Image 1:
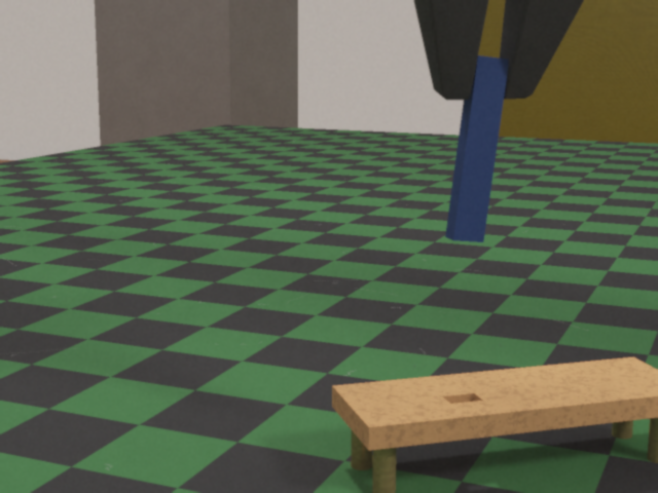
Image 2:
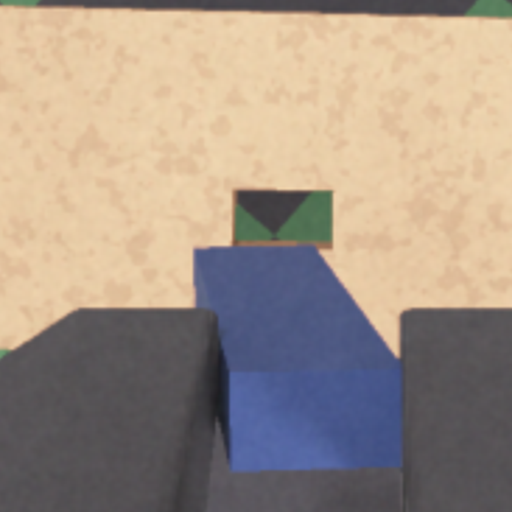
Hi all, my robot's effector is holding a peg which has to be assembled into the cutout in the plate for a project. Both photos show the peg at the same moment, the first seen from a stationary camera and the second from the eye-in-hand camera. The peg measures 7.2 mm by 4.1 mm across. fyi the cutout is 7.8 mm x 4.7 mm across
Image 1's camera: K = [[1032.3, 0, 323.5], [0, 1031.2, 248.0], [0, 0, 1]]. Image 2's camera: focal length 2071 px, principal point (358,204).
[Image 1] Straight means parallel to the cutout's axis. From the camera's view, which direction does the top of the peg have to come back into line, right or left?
Left
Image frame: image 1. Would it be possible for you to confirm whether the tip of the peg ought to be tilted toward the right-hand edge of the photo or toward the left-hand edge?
It ought to be tilted toward the right-hand edge.
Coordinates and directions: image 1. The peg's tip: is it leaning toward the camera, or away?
toward
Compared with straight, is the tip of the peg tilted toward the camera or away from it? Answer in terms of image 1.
The tip is tilted 3° toward the camera.
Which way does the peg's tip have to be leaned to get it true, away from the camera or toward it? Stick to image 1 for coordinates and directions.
Away
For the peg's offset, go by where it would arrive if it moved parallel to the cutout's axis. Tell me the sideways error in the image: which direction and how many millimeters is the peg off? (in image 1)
Left, 0.8 mm
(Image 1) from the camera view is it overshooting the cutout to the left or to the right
to the left
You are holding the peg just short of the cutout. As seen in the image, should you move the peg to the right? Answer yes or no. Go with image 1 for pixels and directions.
Yes
